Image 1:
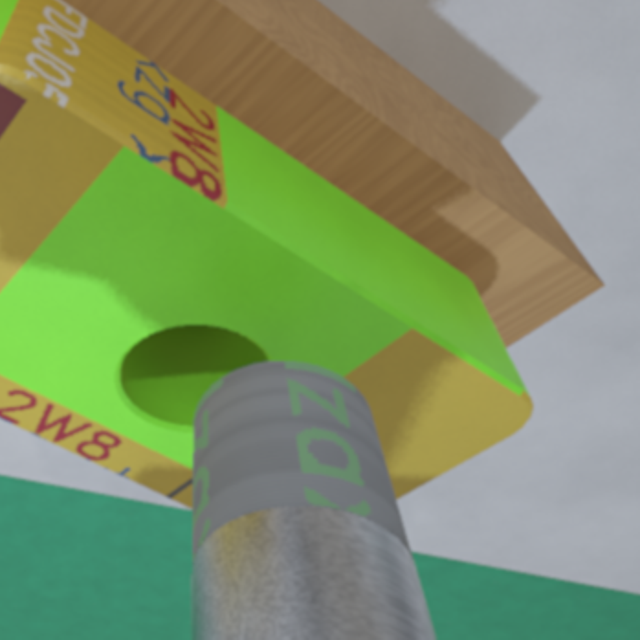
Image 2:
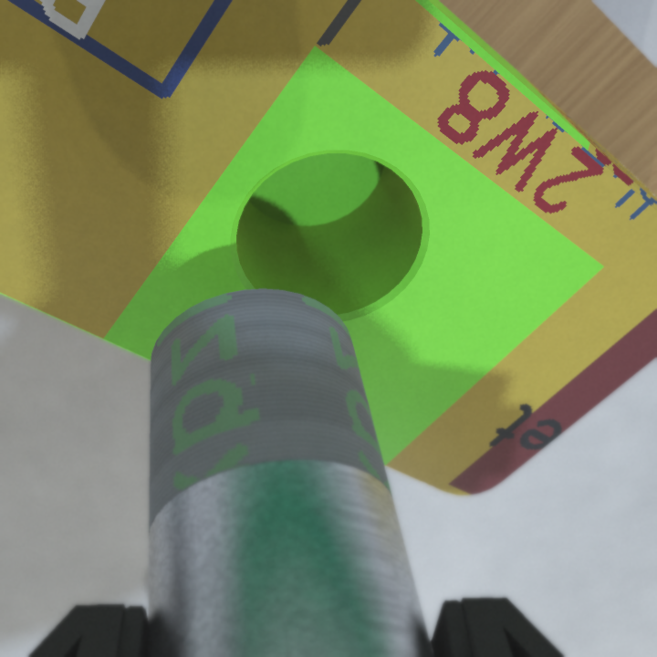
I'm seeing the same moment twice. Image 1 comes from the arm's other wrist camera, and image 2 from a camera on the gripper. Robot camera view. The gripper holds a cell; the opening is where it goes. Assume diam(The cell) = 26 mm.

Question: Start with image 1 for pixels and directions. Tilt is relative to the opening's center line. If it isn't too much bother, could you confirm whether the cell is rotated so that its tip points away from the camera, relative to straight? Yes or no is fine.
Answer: Yes

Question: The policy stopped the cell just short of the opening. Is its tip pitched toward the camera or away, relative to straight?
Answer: Its tip is pitched away from the camera.

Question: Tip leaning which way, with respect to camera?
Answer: Away from the camera.

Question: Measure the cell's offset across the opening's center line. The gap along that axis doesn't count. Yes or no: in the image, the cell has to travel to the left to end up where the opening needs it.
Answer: Yes

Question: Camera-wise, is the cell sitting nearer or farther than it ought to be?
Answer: nearer

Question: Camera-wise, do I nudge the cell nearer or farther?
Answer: farther
